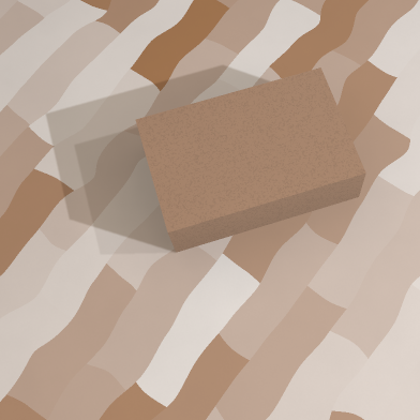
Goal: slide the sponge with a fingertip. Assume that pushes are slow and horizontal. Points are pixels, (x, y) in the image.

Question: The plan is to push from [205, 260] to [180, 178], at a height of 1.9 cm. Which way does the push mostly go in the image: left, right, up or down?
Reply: up

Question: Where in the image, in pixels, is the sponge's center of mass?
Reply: [249, 159]

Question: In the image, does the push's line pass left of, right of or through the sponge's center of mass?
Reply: Left of it

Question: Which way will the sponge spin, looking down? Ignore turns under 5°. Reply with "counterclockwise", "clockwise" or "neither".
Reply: clockwise
